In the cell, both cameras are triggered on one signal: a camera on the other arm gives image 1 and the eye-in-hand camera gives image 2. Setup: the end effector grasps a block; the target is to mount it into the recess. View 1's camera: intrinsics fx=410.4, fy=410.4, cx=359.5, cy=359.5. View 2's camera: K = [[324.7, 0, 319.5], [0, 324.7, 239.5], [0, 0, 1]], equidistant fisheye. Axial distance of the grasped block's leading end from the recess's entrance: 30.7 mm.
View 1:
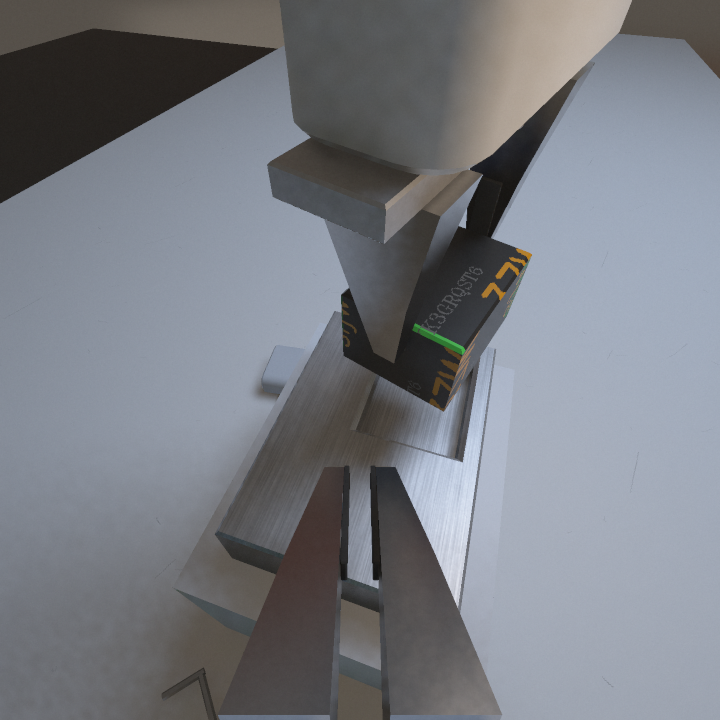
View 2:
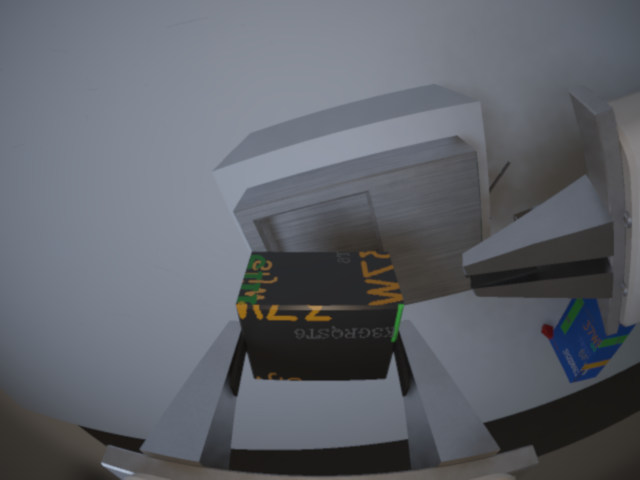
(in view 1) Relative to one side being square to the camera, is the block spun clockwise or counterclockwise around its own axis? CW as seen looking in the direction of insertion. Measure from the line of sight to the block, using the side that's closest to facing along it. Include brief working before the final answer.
Across its leading end, its midline runs from x=384, y=315 to x=475, y=360
Square to the camera, that would run from x=377, y=327 to x=479, y=347
So it's rolled about 20° clockwise
Answer: clockwise

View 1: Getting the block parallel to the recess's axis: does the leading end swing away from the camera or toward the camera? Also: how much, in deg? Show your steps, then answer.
Leading end at x=427, y=337
20 mm back along its center line: x=436, y=295
If it were straight, that would be at x=437, y=292
The difference has a component of 2.4 px toward the camera
At about 2.02 px/mm, that's 2.4 / 2.02 = 1.2 mm
Its rear end leans asin(1.2 / 20) = 3° that way, so its leading end points away from the camera
Answer: toward, 3 deg

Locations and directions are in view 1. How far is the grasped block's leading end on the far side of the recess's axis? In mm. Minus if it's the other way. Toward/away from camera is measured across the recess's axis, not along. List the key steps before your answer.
View 1: leading end at x=427, y=337, recess at x=420, y=390
View 2: leading end at x=319, y=291, recess at x=322, y=245
Let g be the gap along the axis, d the offset away from view 1's camera, and s the offset to the right in view 1
s ≈ -1.3 mm
In view 1 it looks 18.9 mm out along the axis: 0.61 g + 0.79 d + 0.01 s = 18.9
In view 2 it looks 0.5 mm across the axis (right is positive): -0.91 d - 0.41 s = 0.5
Solving: g = 31.0 mm, d = 0.0 mm
Answer: 0.0

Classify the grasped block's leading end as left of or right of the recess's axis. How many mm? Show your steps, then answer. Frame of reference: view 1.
Leading end at x=427, y=337, recess at x=420, y=390
Gap along the axis ≈ 30.7 mm
Pushed straight in, it lands at x=417, y=389
Its miss has a component of 3.3 px left
Scale that way ≈ 2.47 px/mm
Offset = 3.3 / 2.47 = 1.3 mm
Answer: left, 1.3 mm

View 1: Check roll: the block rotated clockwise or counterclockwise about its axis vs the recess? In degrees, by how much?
clockwise, 17 deg

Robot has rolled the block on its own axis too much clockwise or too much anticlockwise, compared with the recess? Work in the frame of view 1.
clockwise
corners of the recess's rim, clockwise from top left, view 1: x=390, y=337, x=475, y=358, x=458, y=456, x=355, y=427
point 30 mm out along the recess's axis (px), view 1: x=431, y=339
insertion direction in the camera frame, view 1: [-0.02, 0.66, 0.75]
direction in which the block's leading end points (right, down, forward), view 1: [-0.01, 0.61, 0.79]
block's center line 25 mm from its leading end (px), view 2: x=319, y=339
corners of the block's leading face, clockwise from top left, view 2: x=254, y=252, x=385, y=252, x=375, y=322, x=264, y=322
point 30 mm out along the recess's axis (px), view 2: x=318, y=287
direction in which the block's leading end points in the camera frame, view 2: [0.00, -0.52, 0.85]
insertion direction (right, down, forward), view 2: [0.06, -0.54, 0.84]
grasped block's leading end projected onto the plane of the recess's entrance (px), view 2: x=323, y=247

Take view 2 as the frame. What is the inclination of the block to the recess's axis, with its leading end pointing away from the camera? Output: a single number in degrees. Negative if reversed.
1

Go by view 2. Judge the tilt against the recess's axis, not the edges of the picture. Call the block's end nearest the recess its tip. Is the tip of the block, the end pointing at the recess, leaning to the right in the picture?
No

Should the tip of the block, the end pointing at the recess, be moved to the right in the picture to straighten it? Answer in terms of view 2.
Yes

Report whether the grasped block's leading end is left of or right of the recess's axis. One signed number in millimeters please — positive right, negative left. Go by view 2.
0.5
